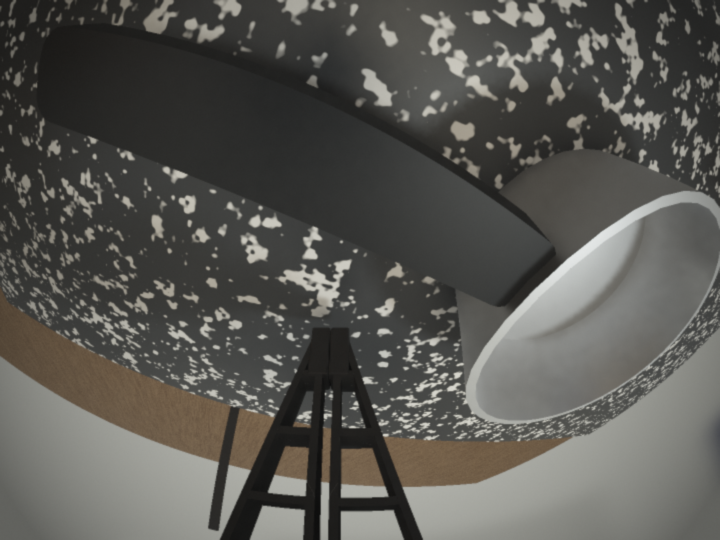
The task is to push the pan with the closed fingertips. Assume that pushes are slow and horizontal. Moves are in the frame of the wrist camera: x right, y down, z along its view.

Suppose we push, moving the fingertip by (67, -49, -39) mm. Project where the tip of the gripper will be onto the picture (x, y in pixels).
(525, 206)

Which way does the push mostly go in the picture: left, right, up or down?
right

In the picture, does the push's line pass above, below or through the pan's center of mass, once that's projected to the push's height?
Above it

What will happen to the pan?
It slides, and turns clockwise by about 30° (seen from above).

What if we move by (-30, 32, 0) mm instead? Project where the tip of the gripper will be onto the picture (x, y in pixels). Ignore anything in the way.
(268, 401)

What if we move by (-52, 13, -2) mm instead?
(221, 359)

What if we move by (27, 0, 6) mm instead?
(393, 334)

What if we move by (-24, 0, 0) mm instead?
(278, 335)
